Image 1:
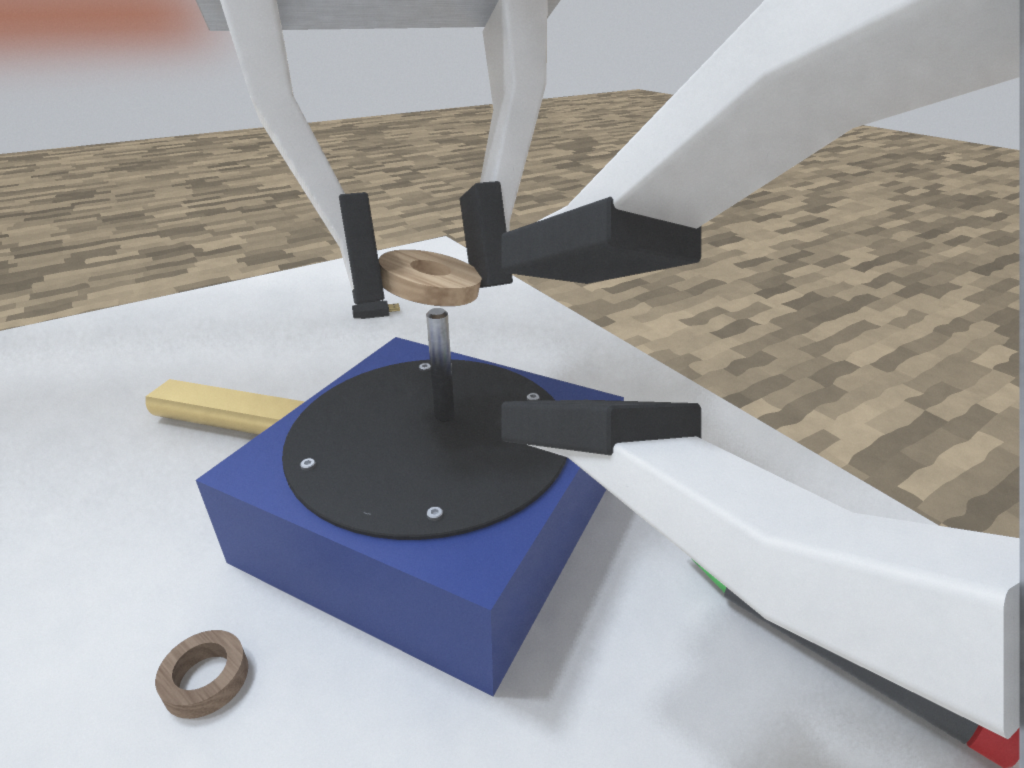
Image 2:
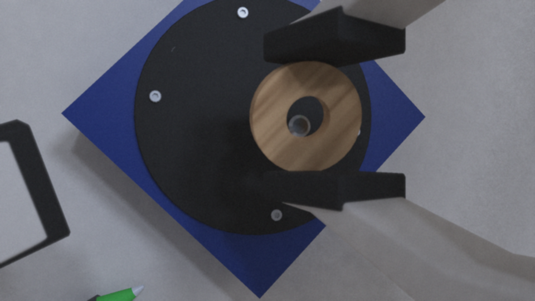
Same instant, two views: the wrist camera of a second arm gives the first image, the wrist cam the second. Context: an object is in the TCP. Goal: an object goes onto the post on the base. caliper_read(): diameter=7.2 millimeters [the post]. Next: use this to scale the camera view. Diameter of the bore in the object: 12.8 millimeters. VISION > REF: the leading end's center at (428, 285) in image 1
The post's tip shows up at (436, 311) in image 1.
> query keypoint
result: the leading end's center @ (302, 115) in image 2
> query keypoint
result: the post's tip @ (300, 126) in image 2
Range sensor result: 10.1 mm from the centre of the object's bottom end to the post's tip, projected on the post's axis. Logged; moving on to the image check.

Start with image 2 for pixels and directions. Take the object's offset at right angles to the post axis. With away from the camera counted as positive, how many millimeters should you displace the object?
1 mm
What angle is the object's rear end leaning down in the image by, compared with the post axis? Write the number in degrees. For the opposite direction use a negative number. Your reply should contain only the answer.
13
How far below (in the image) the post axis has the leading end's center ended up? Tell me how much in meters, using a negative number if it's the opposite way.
-0.003
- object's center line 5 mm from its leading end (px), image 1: (430, 270)
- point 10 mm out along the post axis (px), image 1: (434, 282)
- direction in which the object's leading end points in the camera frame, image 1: [-0.22, 0.86, 0.47]
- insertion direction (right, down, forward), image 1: [0.00, 0.84, 0.54]
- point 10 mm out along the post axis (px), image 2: (309, 124)
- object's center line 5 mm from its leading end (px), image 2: (307, 118)
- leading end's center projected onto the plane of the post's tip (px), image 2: (294, 118)
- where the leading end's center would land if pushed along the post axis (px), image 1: (430, 314)
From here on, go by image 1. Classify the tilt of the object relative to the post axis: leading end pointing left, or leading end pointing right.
left
